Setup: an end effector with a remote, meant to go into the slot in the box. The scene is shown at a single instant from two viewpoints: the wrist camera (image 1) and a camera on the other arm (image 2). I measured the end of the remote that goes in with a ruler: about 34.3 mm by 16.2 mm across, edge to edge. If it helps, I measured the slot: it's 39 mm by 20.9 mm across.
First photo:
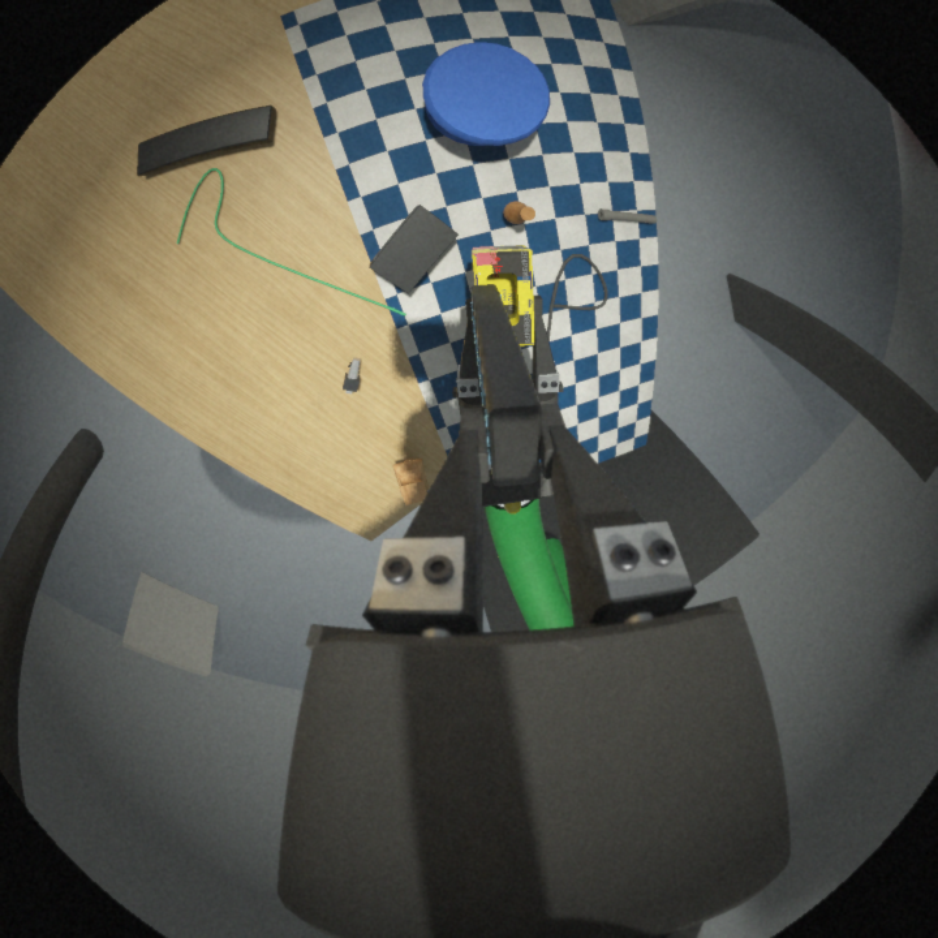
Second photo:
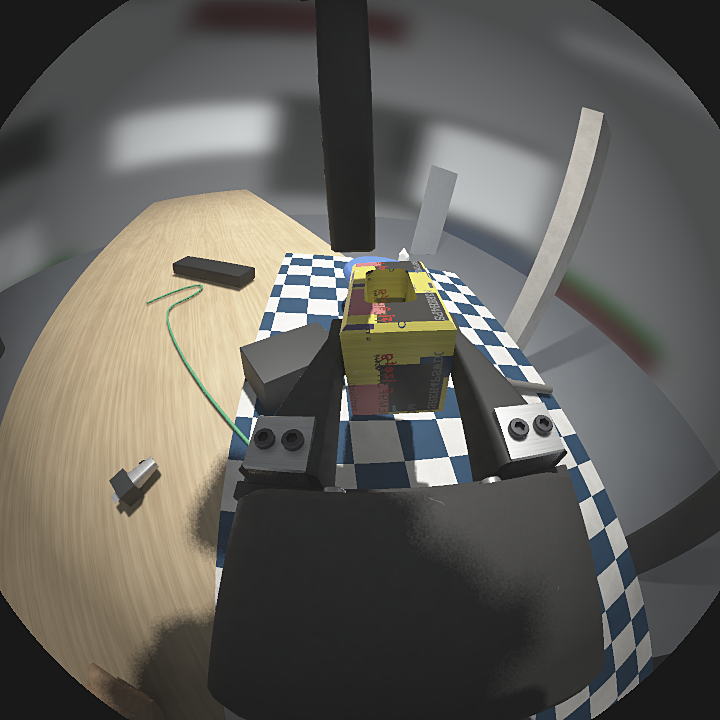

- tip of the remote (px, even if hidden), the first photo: (485, 309)
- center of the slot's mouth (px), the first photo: (503, 300)
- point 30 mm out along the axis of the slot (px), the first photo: (506, 311)
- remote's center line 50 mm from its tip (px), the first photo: (492, 341)
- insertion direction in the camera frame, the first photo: [0.02, -0.67, 0.74]
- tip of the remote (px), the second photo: (355, 239)
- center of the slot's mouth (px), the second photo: (388, 283)
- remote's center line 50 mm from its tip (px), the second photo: (349, 119)
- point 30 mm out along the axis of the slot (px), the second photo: (385, 216)
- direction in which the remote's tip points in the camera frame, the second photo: [0.04, 0.74, 0.68]
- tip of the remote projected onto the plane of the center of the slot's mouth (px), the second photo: (359, 285)
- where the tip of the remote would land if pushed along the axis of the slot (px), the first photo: (484, 301)
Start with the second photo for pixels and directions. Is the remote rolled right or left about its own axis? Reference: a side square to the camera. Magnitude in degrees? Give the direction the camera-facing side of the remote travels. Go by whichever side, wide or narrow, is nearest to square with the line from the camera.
left, 4 deg
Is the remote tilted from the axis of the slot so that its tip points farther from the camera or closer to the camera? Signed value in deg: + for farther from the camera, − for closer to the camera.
+4
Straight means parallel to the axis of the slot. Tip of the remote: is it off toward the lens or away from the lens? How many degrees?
Away from the lens, 4°
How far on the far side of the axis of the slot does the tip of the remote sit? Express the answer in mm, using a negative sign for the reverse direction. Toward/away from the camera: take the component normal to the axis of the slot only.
0.0
